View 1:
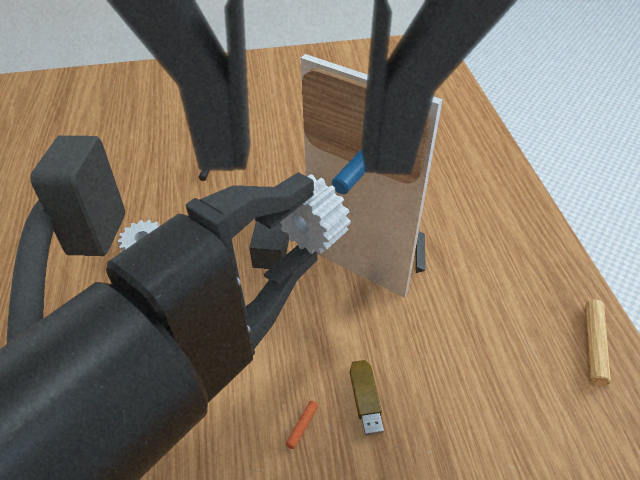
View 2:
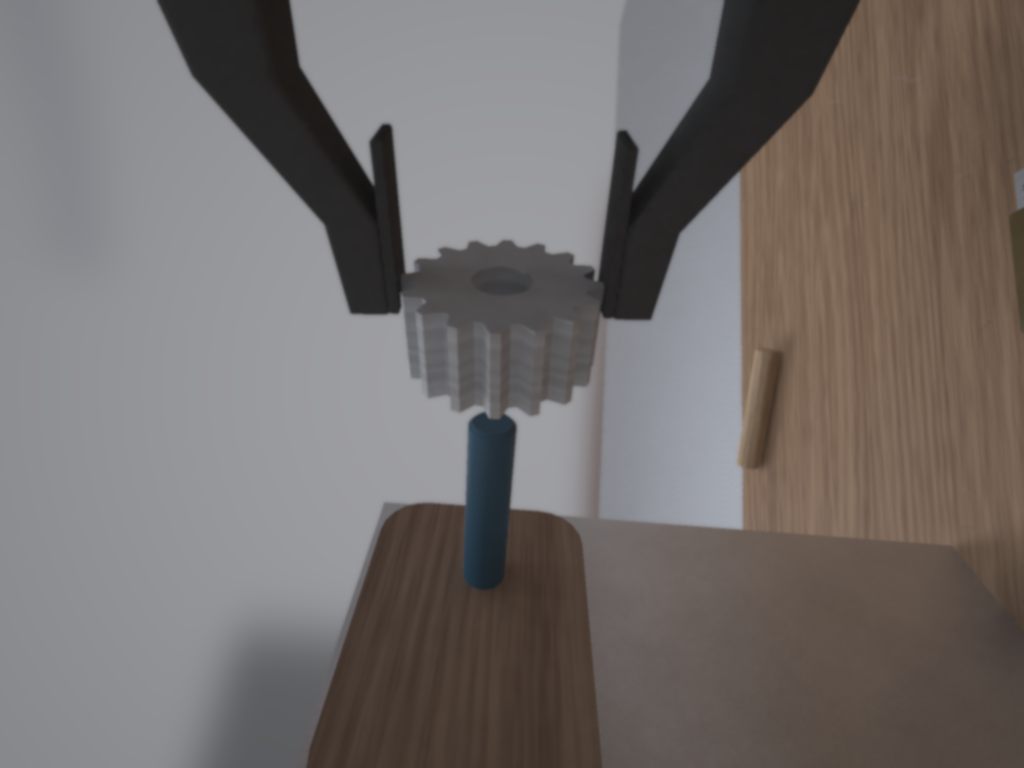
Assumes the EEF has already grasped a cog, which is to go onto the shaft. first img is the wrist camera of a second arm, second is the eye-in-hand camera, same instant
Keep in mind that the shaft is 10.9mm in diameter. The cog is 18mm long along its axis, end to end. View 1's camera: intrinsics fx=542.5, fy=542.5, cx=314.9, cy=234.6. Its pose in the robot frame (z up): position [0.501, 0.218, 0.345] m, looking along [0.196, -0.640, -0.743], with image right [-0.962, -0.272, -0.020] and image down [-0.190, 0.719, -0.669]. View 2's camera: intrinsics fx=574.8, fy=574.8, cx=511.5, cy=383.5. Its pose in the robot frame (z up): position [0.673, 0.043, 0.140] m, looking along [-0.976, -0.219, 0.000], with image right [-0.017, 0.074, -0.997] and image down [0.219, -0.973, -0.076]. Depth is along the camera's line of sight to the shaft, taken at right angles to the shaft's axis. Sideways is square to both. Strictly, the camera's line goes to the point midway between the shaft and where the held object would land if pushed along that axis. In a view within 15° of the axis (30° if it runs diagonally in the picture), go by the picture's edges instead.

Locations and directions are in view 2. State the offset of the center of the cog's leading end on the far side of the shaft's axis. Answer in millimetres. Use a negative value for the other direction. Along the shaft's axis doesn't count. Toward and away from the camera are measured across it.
-0.5
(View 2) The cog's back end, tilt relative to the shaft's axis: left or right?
left
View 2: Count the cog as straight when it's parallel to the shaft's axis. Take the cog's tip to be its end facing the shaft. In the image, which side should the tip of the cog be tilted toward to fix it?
Left
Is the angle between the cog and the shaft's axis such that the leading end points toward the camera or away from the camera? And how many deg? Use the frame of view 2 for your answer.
away, 6°
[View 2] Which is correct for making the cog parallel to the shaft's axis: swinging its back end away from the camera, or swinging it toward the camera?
away
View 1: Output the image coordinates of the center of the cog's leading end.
(322, 205)
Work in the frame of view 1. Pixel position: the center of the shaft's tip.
(339, 187)
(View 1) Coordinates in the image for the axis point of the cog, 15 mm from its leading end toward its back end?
(303, 221)
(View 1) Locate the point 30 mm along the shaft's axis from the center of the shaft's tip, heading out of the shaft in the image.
(308, 221)
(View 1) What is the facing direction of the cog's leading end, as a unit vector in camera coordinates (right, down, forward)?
[0.64, -0.55, 0.53]
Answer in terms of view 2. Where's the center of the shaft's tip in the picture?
(492, 421)
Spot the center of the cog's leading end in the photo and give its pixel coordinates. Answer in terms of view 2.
(500, 359)
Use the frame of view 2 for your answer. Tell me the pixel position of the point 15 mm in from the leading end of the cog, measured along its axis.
(502, 293)
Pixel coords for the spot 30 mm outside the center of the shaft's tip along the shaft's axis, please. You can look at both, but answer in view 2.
(500, 294)
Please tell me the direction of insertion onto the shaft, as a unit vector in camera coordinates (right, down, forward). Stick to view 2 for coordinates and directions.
[-0.07, 0.86, 0.51]
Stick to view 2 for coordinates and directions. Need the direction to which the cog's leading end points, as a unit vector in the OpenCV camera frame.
[-0.03, 0.80, 0.60]
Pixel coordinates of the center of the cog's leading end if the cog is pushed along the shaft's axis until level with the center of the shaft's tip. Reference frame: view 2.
(496, 423)
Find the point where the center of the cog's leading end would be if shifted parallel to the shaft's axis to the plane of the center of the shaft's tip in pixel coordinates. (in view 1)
(338, 188)
